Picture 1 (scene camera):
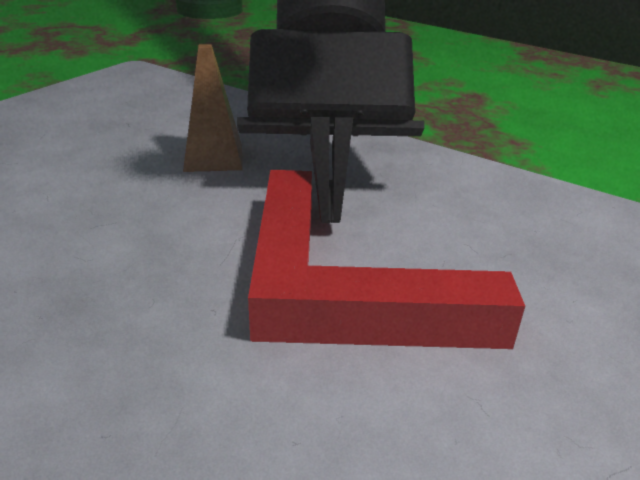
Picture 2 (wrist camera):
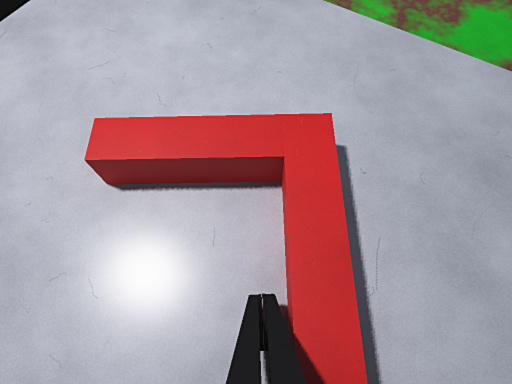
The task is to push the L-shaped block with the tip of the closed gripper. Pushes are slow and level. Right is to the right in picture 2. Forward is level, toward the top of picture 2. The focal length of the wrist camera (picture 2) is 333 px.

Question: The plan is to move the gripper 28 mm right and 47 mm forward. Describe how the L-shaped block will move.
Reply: It slides, and turns counterclockwise by about 20° (seen from above).

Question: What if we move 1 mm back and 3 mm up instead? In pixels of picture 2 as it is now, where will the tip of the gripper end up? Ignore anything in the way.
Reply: (261, 298)
